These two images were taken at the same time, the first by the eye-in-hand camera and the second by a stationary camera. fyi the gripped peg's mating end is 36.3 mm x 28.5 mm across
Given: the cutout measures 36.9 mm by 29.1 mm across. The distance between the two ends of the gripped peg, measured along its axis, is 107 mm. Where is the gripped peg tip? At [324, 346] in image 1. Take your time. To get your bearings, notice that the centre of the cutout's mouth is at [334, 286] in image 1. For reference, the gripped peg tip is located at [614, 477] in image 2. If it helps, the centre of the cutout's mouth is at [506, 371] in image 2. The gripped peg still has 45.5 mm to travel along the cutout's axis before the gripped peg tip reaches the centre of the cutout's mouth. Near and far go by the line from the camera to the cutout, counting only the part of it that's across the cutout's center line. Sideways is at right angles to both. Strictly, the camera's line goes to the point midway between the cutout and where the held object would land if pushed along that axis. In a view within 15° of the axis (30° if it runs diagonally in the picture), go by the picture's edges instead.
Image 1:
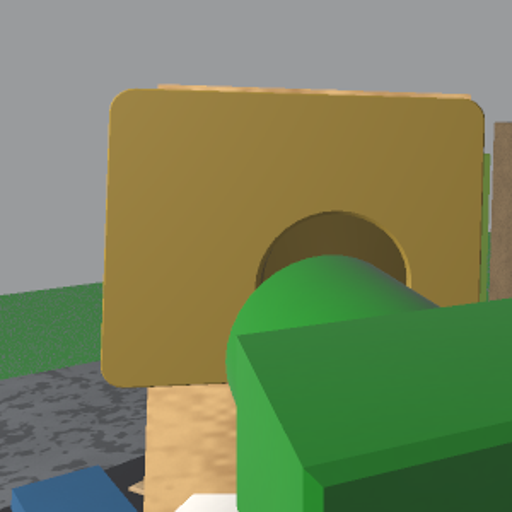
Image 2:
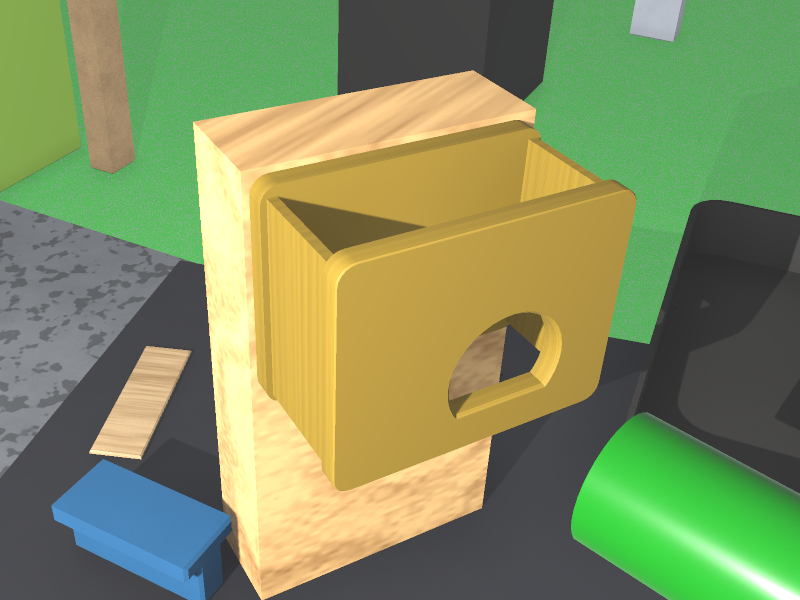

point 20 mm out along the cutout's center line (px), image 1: [330, 306]
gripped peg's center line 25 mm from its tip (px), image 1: [358, 386]
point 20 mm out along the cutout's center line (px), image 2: [550, 413]
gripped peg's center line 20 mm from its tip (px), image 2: [686, 520]
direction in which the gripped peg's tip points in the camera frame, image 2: [-0.73, -0.40, 0.55]
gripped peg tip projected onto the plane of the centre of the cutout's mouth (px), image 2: [506, 374]
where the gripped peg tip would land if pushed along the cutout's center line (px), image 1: [336, 292]
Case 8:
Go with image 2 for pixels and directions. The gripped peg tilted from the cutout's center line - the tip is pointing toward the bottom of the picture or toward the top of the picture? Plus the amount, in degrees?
13° down
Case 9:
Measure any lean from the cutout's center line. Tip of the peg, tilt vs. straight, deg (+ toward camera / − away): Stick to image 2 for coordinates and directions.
10°
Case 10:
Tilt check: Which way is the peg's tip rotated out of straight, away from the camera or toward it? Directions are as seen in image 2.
The tip is rotated 10° toward the camera.
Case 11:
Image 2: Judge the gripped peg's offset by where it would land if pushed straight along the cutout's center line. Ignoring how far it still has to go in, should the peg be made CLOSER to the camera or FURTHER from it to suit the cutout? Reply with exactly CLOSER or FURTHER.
CLOSER
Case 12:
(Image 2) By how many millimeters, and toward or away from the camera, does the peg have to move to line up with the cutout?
1 mm toward the camera.
